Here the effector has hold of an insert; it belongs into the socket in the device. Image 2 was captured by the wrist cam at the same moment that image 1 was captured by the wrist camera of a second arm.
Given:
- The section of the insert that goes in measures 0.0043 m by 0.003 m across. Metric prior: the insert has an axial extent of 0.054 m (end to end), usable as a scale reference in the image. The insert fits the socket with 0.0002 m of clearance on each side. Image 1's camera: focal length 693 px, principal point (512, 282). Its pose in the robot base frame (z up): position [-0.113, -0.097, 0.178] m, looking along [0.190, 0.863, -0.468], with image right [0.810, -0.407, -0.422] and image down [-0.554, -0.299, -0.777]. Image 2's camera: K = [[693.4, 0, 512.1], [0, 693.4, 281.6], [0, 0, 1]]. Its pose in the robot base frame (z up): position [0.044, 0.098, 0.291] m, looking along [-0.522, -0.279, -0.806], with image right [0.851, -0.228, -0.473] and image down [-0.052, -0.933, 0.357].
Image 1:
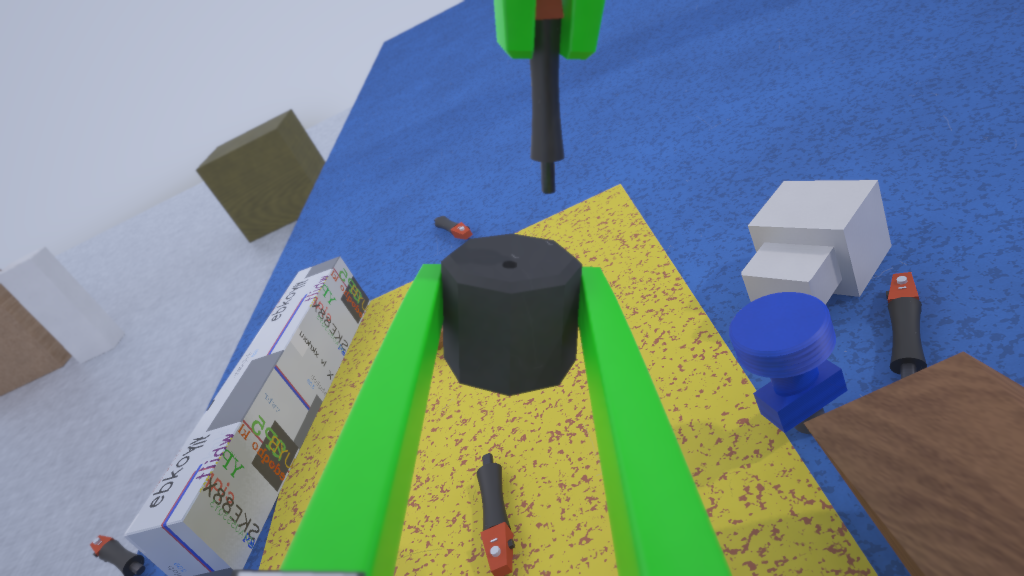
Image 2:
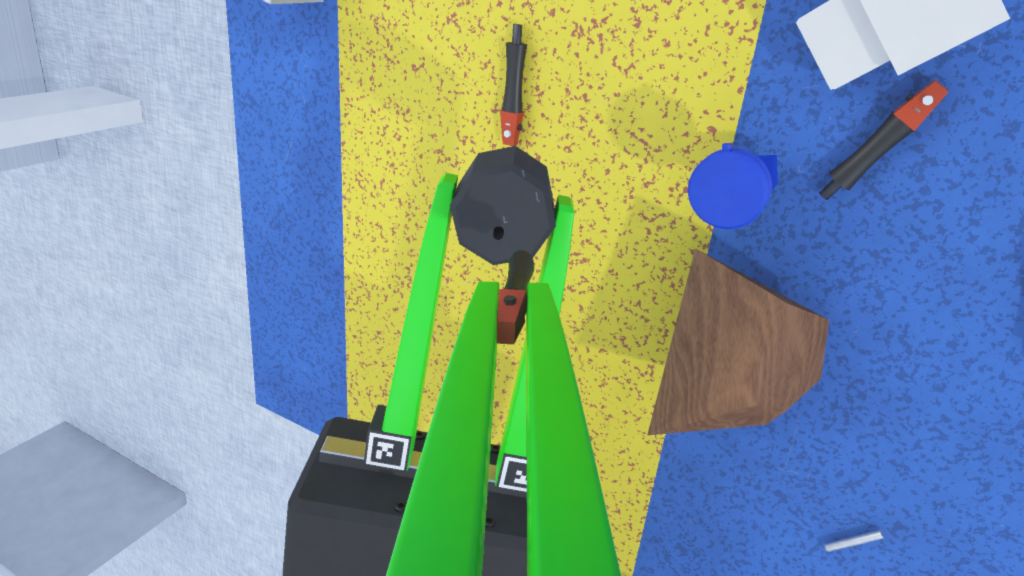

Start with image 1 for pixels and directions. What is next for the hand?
Tilt the insert's rear end 4° to the right, pivoting on its tip. Roll it 9° clockwise, as seen from its rear end. Move the insert 9 mm to the left. Then slide it straight in.
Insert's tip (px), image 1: (548, 191)
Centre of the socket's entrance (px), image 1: (509, 264)
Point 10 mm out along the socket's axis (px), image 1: (510, 225)
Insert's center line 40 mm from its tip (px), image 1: (542, 7)
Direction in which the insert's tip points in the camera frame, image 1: [0.05, 0.91, 0.41]
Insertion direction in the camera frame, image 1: [-0.02, 0.91, 0.42]
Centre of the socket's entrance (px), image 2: (498, 233)
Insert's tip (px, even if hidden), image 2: (523, 257)
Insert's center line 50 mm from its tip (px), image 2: (507, 326)
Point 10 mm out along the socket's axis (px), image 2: (496, 243)
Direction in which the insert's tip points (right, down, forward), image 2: [0.09, -0.36, 0.93]
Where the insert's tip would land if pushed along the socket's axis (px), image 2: (524, 237)
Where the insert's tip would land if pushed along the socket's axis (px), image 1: (545, 264)
